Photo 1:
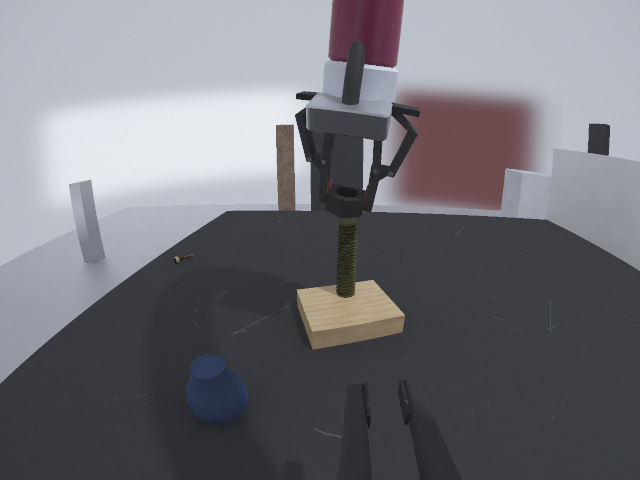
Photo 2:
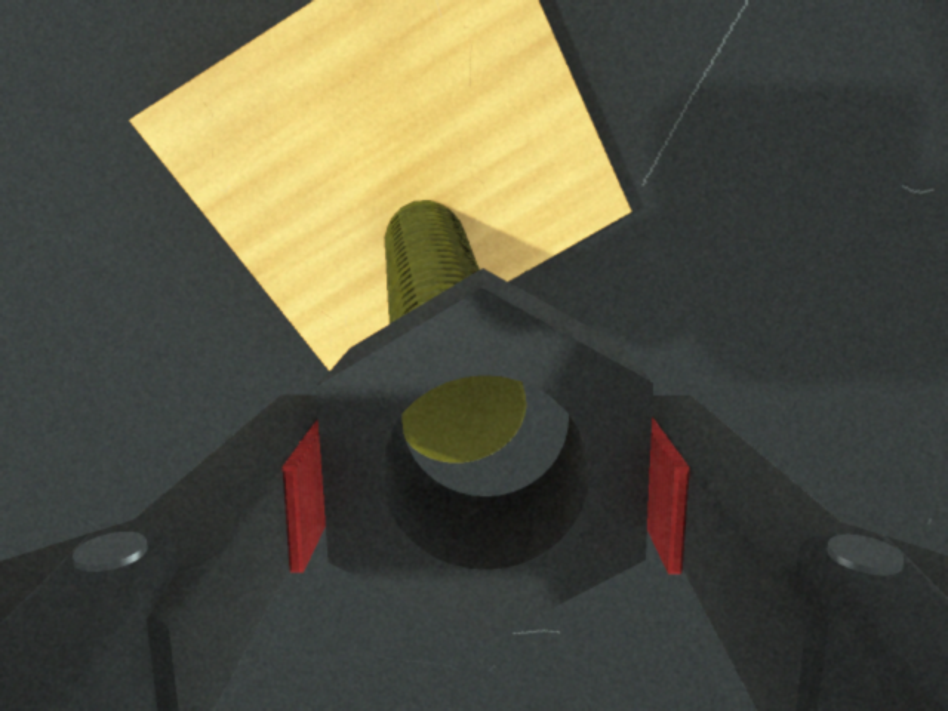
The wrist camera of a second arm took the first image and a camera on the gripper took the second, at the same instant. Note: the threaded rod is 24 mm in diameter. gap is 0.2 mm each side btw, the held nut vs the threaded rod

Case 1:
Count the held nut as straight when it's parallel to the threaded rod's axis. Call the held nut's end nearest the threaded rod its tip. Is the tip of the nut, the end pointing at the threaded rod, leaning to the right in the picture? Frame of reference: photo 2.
Yes

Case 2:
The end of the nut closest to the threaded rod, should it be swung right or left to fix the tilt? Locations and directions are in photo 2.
It should be swung left.

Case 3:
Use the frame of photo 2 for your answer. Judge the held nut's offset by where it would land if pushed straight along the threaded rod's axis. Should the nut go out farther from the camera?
Yes

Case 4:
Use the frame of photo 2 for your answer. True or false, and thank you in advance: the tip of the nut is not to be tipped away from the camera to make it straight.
True
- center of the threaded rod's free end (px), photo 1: [347, 221]
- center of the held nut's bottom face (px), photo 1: [345, 208]
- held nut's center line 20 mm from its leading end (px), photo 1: [347, 192]
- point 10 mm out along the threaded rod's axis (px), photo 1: [347, 213]
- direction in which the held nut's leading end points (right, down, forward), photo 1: [-0.07, 0.81, 0.59]
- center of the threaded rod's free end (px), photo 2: [462, 412]
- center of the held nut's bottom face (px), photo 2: [485, 419]
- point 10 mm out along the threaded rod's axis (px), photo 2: [470, 446]
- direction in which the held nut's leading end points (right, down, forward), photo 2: [0.01, -0.22, 0.97]
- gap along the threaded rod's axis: 17.0 mm
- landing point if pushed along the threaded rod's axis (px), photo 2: [470, 362]
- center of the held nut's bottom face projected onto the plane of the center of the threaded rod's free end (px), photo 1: [344, 223]

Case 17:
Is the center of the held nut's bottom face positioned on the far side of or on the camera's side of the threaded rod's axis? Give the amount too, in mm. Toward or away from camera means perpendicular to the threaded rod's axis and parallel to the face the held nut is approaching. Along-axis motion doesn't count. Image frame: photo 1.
camera's side, 9.6 mm
